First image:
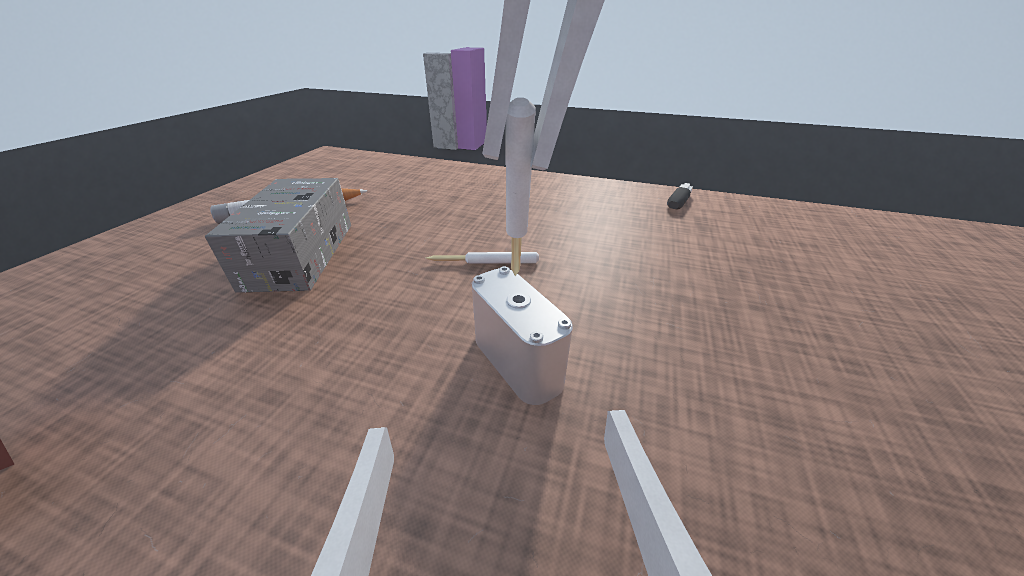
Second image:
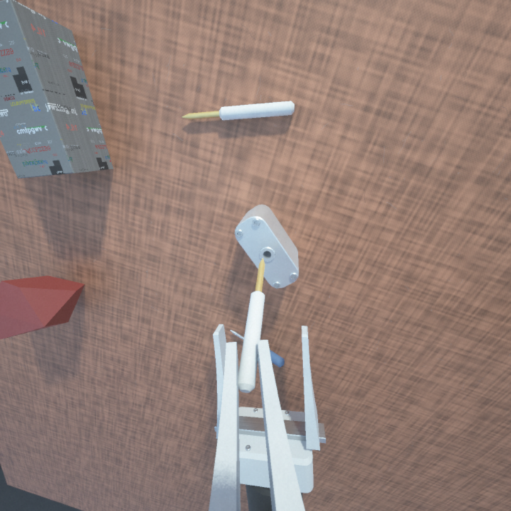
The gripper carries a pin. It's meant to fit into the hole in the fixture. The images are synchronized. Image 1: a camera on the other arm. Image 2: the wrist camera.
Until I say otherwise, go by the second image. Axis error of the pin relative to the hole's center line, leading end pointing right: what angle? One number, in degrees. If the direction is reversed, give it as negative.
-5
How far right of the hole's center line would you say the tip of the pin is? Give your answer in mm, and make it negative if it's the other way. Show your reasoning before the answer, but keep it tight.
Leading end at (262, 258), hole at (267, 254)
Gap along the axis ≈ 12.1 mm
Pushed straight in, it lands at (264, 251)
Its miss has a component of 3.1 px left
Scale that way ≈ 1.33 px/mm
Offset = 3.1 / 1.33 = 2.3 mm
Final answer: -2.3
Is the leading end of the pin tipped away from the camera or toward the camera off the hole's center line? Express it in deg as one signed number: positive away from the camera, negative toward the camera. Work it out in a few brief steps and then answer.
If it were straight, the pin would be seen about 25° from end-on
It's seen about 46° from end-on
Its tail end leans 46 - 25 = 21° away from the camera, so its leading end points toward the camera
Final answer: -21
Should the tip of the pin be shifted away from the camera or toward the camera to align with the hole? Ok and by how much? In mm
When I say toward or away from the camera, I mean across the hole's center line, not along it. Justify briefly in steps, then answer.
The second image: leading end at (262, 258), hole at (267, 254)
The first image: leading end at (515, 275), hole at (518, 299)
Let g be the gap along the axis, d the offset away from the second image's camera, and s the offset to the right in the second image
s ≈ -2.3 mm
In the second image it looks 3.1 mm out along the axis: 0.41 g + 0.91 d + 0.01 s = 3.1
In the first image it looks 11.0 mm out along the axis: 0.79 g - 0.6 d - 0.14 s = 11.0
Solving: g = 12.0 mm, d = -2.0 mm
Final answer: Away, 2.0 mm
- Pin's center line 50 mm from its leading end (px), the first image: (517, 197)
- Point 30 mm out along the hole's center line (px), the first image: (519, 245)
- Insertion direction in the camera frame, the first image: [-0.01, 0.80, 0.60]
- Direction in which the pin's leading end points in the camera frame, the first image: [-0.01, 0.54, 0.84]
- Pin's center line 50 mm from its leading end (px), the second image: (254, 321)
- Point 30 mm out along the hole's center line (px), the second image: (262, 273)
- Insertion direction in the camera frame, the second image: [0.14, -0.40, 0.91]
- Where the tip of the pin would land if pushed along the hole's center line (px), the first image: (515, 295)
